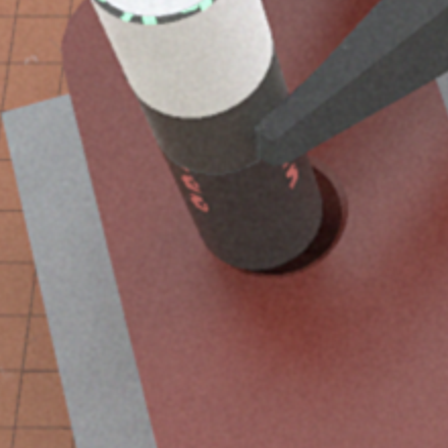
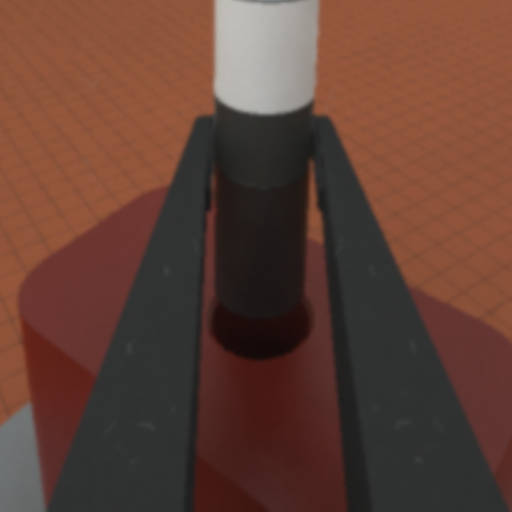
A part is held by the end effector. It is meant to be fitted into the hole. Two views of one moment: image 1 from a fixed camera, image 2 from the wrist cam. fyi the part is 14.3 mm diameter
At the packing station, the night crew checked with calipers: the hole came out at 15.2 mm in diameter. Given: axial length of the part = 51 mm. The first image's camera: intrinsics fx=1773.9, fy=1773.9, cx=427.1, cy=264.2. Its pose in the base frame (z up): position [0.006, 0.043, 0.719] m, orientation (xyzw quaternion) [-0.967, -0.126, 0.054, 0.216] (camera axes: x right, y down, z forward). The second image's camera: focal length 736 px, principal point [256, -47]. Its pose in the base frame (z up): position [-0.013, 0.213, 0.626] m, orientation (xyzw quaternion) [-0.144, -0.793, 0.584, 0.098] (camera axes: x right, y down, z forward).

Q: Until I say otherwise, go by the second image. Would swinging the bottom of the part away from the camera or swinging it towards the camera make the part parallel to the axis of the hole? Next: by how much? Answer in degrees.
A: away, 1.2°
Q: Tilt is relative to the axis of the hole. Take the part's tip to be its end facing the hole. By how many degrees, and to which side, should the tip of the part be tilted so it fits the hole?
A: 1.9° to the right
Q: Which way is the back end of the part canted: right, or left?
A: It's canted right.
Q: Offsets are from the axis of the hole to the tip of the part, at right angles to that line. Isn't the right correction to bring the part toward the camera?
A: Yes
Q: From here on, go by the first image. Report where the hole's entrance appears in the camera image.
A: [275, 212]
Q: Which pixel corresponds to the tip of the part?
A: [260, 214]
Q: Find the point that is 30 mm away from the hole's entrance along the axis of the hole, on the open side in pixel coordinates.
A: [237, 75]
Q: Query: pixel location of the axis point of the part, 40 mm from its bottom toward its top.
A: [184, 17]
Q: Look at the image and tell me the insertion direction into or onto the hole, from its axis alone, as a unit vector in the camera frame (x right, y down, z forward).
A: [0.05, 0.43, 0.90]
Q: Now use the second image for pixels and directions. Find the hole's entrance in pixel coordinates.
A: [260, 315]
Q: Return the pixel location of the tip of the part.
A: [259, 286]
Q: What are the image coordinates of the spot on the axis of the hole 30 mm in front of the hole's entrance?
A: [258, 145]
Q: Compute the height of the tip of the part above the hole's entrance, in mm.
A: 3.4 mm
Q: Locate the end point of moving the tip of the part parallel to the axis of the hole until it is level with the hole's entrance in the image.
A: [259, 304]
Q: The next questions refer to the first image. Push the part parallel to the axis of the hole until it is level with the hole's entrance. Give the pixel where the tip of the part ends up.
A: [264, 227]
